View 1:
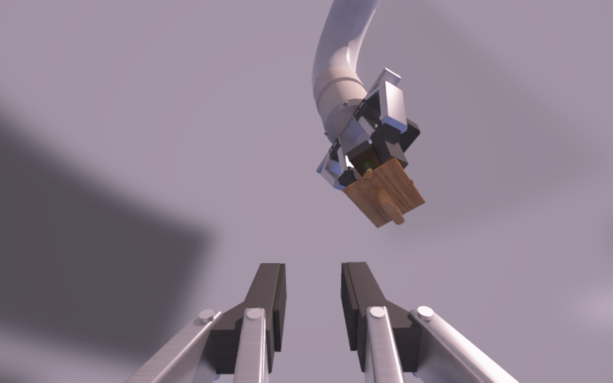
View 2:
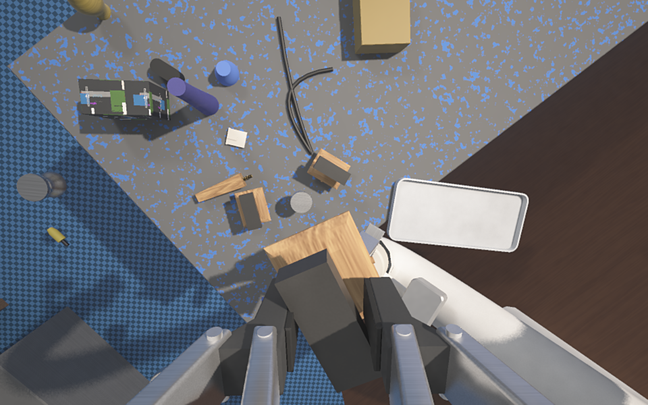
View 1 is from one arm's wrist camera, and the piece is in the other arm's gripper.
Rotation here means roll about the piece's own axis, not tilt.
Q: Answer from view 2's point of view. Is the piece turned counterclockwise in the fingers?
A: yes
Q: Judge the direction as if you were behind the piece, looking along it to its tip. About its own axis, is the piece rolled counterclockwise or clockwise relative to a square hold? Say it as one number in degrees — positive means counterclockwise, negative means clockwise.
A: +24
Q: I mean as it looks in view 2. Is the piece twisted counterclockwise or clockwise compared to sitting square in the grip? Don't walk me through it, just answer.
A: counterclockwise
